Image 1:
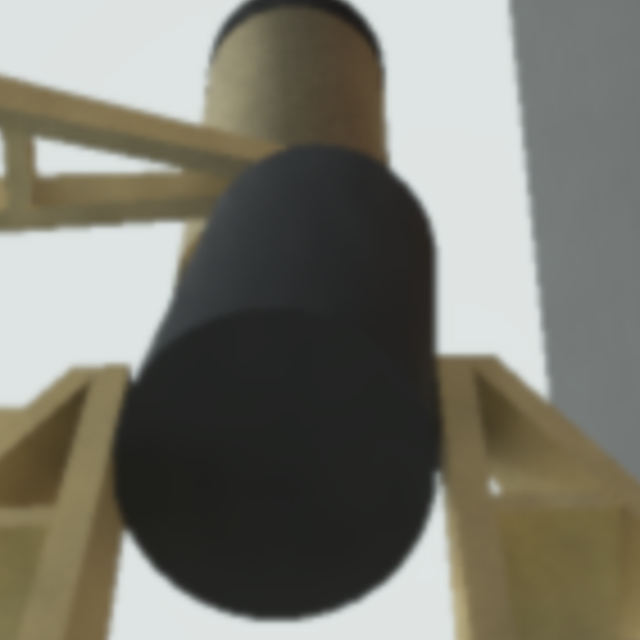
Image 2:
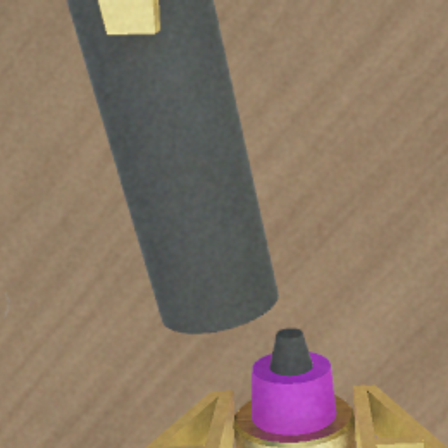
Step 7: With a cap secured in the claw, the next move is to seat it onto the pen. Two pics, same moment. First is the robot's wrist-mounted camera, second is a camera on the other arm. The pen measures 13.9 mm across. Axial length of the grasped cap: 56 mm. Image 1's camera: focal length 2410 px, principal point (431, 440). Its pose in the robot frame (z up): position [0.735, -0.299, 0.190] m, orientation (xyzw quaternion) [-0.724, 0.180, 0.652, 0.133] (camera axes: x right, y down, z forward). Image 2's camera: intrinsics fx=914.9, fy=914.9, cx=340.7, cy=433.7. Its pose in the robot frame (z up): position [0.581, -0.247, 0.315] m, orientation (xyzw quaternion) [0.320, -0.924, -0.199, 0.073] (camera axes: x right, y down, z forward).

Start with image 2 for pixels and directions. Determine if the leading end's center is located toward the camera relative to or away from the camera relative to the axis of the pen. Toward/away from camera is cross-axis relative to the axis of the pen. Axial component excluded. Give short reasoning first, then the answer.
Image 2: leading end at (220, 307), pen at (289, 333)
Image 1: leading end at (320, 260), pen at (283, 369)
Let g be the gap along the axis, d the offset away from image 2's camera, and s the offset to the right in image 2
s ≈ -10.4 mm
In image 2 it looks 4.5 mm out along the axis: 0.92 g + 0.39 d + 0.02 s = 4.5
In image 1 it looks 2.5 mm across the axis (right is positive): 0.99 d + 0.16 s = 2.5
Solving: g = 3.3 mm, d = 4.2 mm
Answer: Away
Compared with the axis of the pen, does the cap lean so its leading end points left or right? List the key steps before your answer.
Leading end at (220, 307)
30 mm back along its center line: (170, 112)
If it were straight, that would be at (201, 107)
The difference has a component of 31.5 px left
At about 7.18 px/mm, that's 31.5 / 7.18 = 4.4 mm
Its rear end leans asin(4.4 / 30) = 8° that way, so its leading end points right
Answer: Right
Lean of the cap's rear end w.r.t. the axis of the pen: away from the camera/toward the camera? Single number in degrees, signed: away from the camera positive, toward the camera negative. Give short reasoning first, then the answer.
If it were straight, the cap would be seen about 69° from end-on
It's seen about 68° from end-on
Its rear end leans 69 - 68 = 1° toward the camera, so its leading end points away from the camera
Answer: -1
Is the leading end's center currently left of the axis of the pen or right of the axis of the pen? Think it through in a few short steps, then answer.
Leading end at (220, 307), pen at (289, 333)
Gap along the axis ≈ 3.3 mm
Pushed straight on, it lands at (222, 327)
Its miss has a component of 66.3 px left
Scale that way ≈ 6.38 px/mm
Offset = 66.3 / 6.38 = 10.4 mm
Answer: Left
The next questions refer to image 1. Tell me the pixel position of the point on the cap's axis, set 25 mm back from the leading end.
(303, 336)
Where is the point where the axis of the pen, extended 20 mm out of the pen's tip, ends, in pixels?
(278, 474)
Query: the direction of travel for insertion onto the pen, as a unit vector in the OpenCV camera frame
[-0.04, -0.42, 0.91]
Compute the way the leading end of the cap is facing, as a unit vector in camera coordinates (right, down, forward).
[0.00, -0.28, 0.96]
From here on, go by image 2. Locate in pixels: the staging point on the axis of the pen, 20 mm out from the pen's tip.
(282, 205)
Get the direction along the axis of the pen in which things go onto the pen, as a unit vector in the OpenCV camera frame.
[0.03, 0.87, 0.49]
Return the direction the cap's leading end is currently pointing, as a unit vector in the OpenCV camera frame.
[0.17, 0.84, 0.52]
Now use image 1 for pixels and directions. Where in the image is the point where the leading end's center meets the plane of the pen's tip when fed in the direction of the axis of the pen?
(320, 246)
